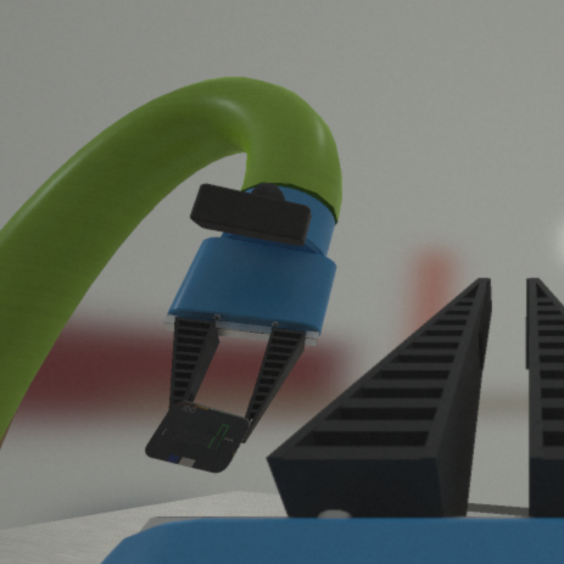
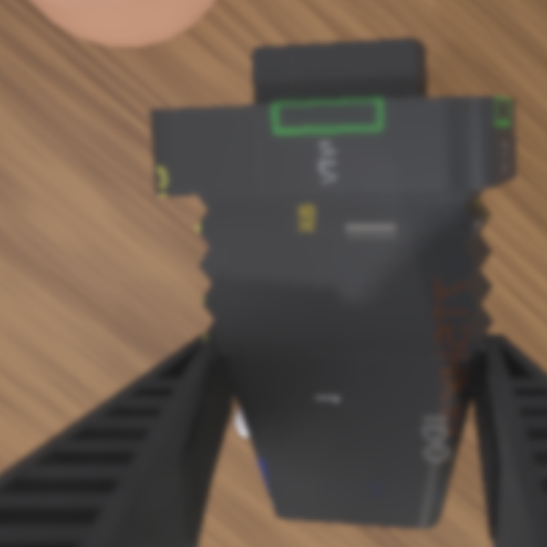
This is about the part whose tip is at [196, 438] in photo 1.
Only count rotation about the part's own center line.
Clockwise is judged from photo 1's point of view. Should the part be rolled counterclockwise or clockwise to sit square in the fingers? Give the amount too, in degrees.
14° counterclockwise
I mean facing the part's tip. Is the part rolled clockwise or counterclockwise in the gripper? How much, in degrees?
14° clockwise
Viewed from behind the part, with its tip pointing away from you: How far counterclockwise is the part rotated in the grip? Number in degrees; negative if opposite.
14
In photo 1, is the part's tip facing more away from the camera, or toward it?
toward
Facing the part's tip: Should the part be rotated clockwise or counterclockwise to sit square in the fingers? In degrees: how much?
14° counterclockwise
